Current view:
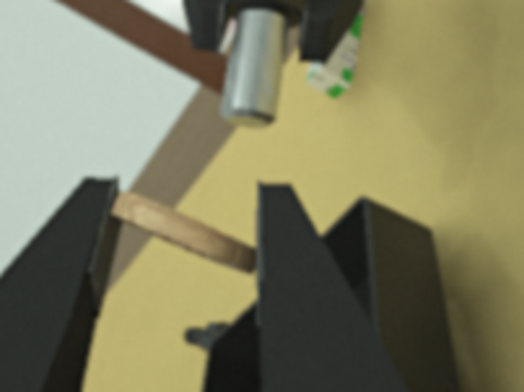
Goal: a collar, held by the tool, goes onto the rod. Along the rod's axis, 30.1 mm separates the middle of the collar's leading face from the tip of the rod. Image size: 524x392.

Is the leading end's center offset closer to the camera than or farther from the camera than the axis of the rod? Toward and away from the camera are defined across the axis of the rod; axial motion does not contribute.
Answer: closer
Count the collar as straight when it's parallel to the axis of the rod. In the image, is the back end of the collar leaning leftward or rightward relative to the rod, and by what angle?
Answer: Leftward, 14°
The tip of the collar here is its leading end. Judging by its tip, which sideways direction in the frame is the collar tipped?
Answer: Right
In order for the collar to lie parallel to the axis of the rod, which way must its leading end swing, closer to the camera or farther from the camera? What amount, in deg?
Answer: 1° farther
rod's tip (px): (247, 122)
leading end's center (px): (190, 223)
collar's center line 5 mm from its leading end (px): (182, 242)
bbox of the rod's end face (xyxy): [226, 116, 268, 128]
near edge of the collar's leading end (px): (188, 216)
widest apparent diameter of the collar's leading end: 153 px
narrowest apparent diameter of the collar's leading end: 10 px
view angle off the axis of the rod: 75°
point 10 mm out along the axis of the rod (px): (242, 159)
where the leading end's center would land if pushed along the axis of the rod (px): (211, 103)
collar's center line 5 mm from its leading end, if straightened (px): (187, 244)
